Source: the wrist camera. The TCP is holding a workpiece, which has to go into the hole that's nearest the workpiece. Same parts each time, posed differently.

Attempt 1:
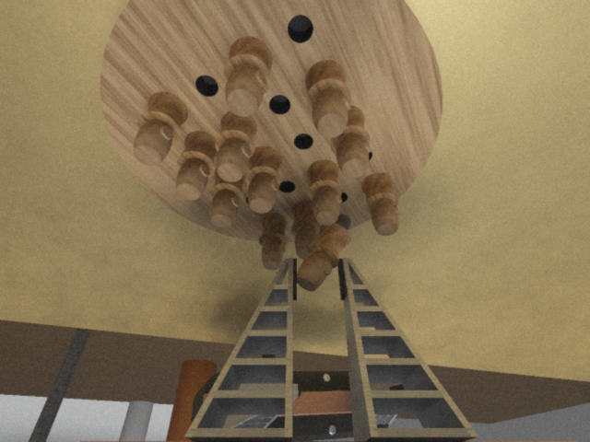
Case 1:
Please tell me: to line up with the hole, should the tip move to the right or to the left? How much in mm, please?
Left, 0.7 mm
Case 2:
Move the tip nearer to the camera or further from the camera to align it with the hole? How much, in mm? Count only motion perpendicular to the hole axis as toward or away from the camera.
Further, 4.9 mm
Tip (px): (343, 219)
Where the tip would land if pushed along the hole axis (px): (340, 190)
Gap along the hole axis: 18.3 mm

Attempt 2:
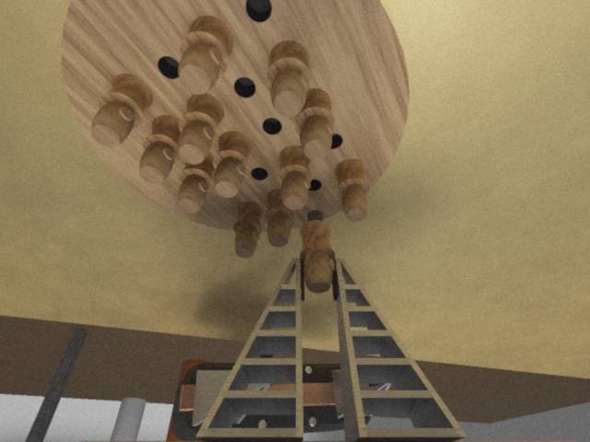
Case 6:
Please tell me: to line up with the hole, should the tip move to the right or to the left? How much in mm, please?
0.0 mm
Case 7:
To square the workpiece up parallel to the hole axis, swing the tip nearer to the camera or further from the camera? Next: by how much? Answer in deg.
0.0°
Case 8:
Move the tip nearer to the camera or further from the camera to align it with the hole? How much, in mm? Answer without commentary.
0.0 mm
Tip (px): (315, 214)
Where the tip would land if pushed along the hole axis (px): (313, 185)
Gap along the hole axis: 19.2 mm

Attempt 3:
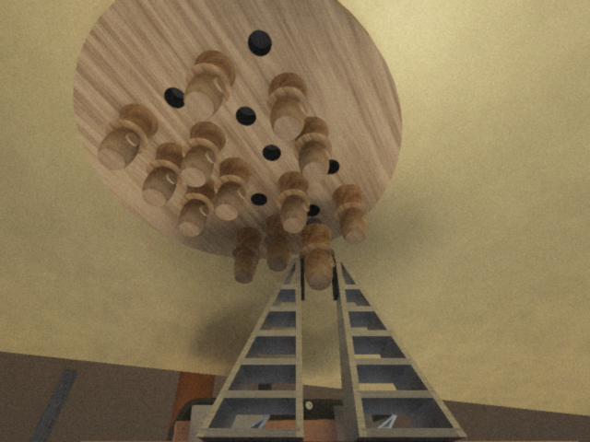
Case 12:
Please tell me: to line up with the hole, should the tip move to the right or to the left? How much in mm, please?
Left, 0.3 mm
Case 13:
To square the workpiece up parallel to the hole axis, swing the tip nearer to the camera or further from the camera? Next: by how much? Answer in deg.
Nearer, 7.0°
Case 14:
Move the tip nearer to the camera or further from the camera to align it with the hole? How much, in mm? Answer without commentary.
Further, 3.1 mm
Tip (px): (313, 223)
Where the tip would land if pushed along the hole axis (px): (312, 205)
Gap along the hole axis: 12.5 mm

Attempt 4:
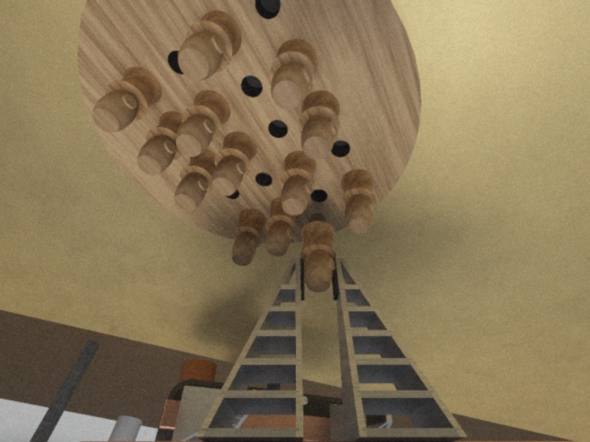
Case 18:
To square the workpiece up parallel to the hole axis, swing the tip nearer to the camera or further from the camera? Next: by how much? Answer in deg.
Further, 0.7°
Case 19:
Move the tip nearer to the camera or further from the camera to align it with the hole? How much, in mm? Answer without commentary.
Nearer, 4.3 mm
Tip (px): (317, 217)
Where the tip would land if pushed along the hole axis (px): (318, 202)
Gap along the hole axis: 10.6 mm

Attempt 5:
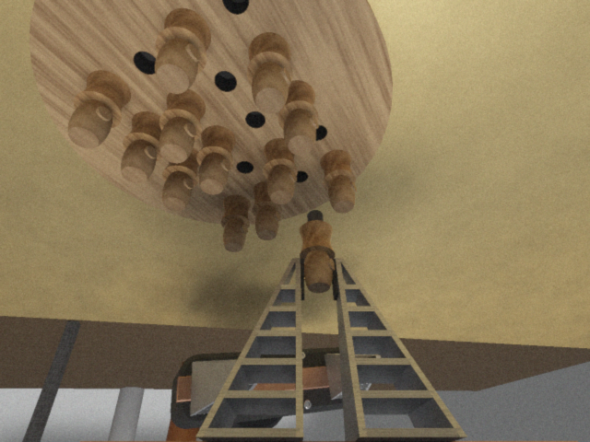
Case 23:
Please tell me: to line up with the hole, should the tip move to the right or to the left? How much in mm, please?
Left, 5.4 mm
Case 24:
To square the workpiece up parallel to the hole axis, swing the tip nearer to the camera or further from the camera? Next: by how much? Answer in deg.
Nearer, 3.3°
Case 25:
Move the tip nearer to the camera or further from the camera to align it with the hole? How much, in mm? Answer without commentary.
Nearer, 2.3 mm
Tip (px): (315, 214)
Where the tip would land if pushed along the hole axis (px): (311, 179)
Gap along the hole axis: 22.4 mm

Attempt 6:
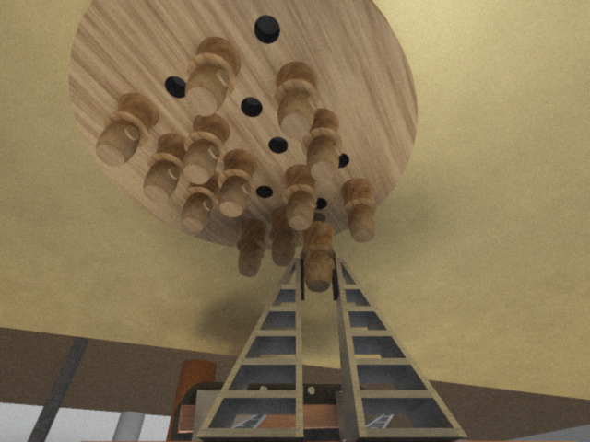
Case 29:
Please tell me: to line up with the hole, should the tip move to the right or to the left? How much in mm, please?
Right, 1.0 mm
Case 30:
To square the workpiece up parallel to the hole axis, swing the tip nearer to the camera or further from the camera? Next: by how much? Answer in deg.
Nearer, 2.8°
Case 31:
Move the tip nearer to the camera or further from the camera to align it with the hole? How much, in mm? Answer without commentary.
Further, 1.9 mm
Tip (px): (317, 217)
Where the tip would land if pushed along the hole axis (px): (316, 201)
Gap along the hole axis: 10.9 mm
